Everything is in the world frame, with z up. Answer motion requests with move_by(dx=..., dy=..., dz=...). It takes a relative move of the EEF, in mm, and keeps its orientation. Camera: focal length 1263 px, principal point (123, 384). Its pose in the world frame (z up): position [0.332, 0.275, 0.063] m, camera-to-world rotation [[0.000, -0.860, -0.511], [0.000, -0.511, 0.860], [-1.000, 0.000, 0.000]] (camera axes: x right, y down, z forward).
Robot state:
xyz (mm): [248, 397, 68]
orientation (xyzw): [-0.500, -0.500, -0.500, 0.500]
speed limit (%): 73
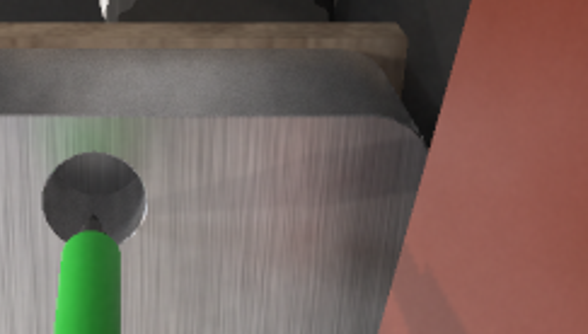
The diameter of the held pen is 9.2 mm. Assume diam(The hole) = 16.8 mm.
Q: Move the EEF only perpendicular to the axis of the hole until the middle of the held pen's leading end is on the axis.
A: move_by(dx=3, dy=0, dz=0)
